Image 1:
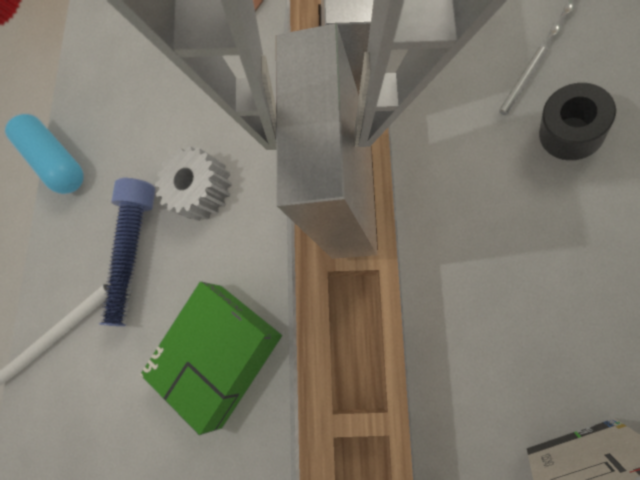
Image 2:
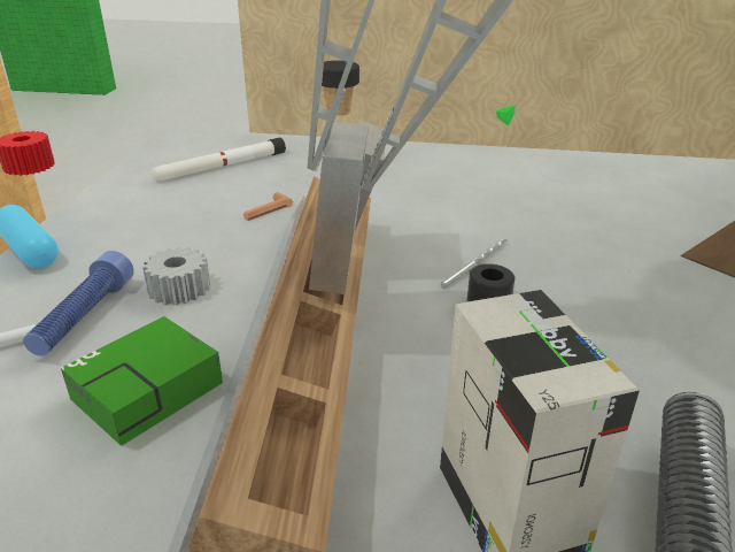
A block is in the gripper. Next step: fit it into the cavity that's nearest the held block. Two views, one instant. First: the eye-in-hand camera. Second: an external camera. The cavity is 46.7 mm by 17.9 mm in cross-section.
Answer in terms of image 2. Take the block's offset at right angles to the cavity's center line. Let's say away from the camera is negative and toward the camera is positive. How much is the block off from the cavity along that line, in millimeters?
+4.6 mm

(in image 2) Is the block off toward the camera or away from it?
toward

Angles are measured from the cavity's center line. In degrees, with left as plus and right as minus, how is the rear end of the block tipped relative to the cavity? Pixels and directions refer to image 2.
+13.0°

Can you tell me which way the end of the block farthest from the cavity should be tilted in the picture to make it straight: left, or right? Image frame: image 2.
Right
